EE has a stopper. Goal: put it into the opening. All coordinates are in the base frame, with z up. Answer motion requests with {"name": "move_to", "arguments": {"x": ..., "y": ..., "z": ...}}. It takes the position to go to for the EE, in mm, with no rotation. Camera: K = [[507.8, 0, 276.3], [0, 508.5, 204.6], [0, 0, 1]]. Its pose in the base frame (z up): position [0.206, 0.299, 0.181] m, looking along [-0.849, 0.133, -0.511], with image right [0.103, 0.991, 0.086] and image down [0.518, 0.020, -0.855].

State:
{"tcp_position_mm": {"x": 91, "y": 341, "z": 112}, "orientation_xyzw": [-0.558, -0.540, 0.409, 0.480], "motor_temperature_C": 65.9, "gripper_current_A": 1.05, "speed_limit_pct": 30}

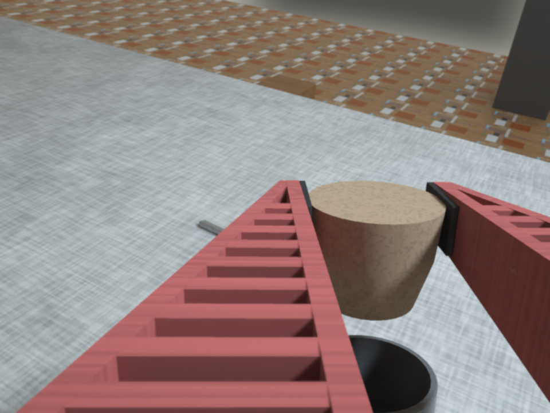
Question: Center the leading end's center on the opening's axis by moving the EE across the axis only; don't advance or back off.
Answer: {"name": "move_to", "arguments": {"x": 99, "y": 340, "z": 114}}
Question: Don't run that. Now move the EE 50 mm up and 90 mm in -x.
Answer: {"name": "move_to", "arguments": {"x": 1, "y": 341, "z": 162}}
